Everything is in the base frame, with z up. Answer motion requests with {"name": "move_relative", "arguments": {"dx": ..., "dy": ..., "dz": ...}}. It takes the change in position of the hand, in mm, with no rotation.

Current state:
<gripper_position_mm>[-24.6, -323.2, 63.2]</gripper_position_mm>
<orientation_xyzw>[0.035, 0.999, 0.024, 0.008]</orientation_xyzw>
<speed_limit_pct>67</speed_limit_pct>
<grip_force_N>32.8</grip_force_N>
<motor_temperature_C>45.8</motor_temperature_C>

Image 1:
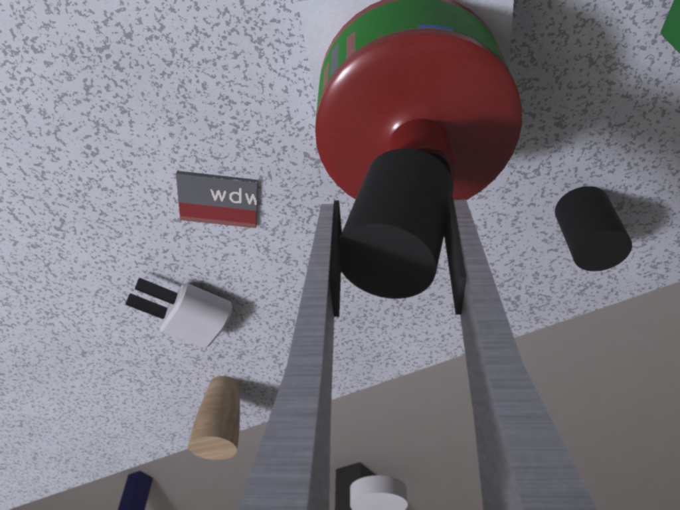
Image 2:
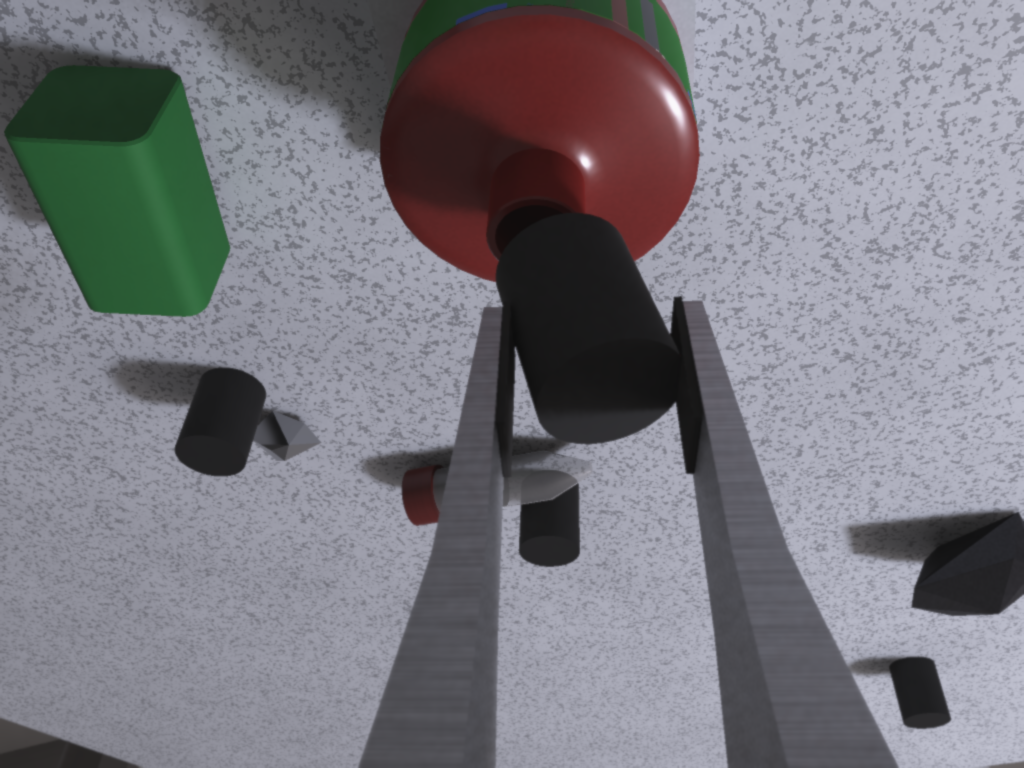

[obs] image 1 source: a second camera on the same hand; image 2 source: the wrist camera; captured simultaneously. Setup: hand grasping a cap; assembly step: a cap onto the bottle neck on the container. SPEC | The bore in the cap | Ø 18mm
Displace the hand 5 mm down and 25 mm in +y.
{"name": "move_relative", "arguments": {"dx": 0.0, "dy": 25.0, "dz": -5.0}}
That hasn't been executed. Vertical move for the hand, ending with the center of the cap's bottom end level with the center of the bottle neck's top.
{"name": "move_relative", "arguments": {"dx": 0.0, "dy": 0.0, "dz": -5.8}}
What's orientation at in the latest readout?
[0.035, 0.999, 0.024, 0.008]
